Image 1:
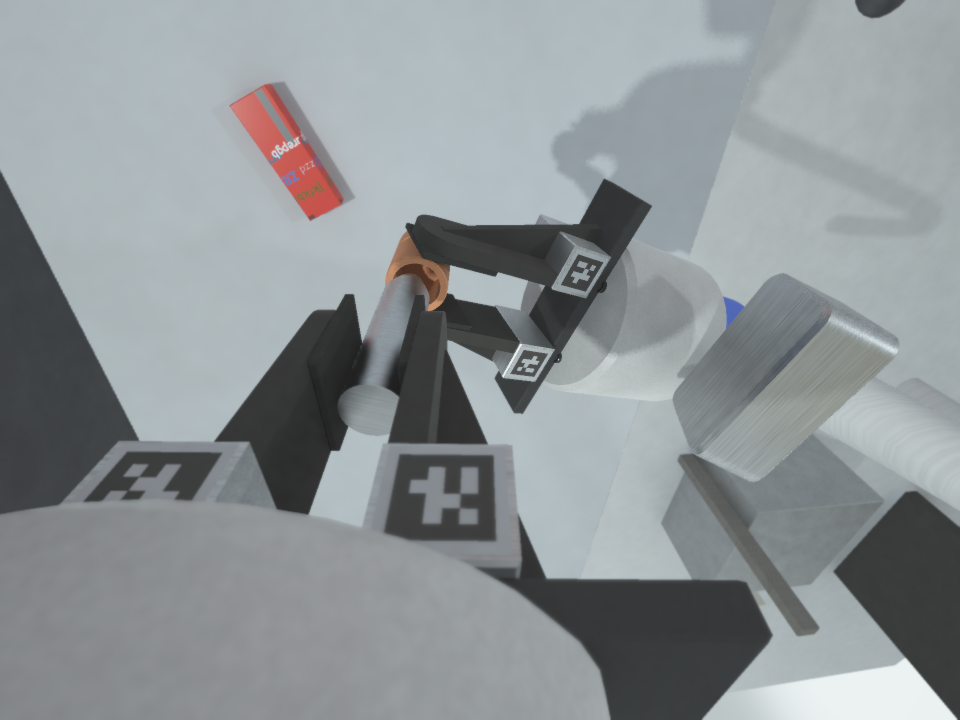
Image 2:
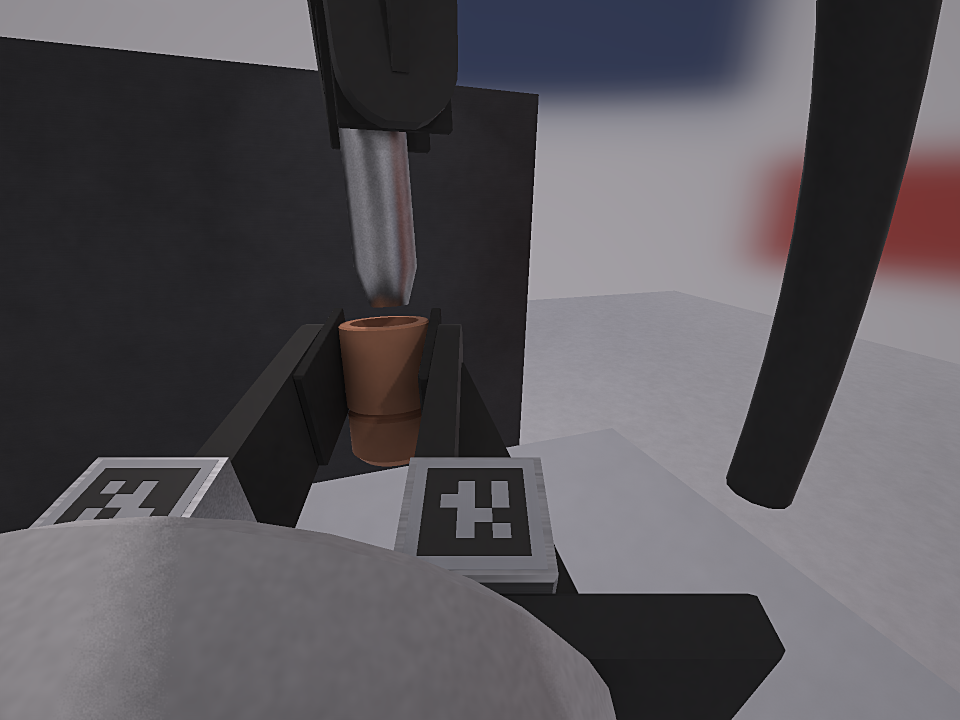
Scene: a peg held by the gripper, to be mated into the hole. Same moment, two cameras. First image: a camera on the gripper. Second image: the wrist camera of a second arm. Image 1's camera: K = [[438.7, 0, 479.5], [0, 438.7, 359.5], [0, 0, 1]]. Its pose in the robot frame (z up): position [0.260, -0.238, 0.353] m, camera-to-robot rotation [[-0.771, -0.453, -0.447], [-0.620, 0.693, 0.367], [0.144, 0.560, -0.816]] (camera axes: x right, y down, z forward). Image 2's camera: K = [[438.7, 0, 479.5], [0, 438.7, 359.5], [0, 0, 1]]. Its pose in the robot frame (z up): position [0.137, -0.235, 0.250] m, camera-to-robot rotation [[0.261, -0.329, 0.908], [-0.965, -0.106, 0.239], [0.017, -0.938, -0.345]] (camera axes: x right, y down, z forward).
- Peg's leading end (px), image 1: (410, 285)
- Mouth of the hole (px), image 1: (416, 286)
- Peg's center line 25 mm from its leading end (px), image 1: (397, 327)
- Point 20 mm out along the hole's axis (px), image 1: (408, 316)
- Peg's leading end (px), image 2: (389, 305)
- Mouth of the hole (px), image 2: (384, 321)
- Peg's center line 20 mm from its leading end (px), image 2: (380, 212)
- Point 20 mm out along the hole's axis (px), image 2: (376, 228)
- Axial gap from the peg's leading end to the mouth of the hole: 3.4 mm
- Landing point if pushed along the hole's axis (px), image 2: (390, 320)
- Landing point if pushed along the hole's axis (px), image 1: (411, 281)
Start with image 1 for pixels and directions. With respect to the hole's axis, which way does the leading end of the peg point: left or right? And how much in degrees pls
Right, 1°
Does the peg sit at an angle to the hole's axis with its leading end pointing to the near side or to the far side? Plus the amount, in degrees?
Near side, 1°
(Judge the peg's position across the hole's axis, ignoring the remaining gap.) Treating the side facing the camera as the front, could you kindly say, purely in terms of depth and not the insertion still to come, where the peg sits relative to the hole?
In front of it
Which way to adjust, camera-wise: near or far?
Far.
